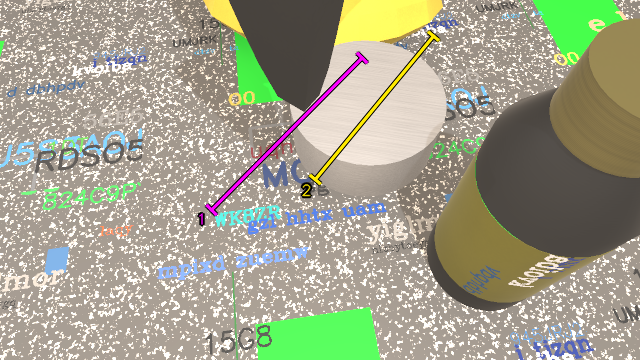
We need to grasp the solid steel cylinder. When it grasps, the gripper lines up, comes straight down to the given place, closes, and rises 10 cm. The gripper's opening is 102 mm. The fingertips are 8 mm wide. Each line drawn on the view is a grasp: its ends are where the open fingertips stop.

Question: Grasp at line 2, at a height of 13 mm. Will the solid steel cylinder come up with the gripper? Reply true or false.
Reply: true
